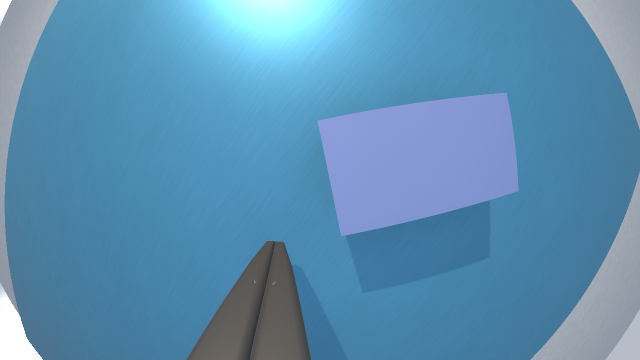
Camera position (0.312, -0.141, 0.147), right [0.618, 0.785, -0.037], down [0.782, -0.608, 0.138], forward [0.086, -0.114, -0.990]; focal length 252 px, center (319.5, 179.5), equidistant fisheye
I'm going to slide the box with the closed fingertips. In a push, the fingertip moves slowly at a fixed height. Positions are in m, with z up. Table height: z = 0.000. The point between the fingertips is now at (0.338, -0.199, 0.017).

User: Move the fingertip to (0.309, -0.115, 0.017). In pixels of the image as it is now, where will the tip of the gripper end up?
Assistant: (365, 110)

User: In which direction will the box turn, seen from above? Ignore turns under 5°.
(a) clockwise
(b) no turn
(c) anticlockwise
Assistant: a

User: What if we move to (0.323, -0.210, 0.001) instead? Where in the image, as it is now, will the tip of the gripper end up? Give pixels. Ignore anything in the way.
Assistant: (253, 229)
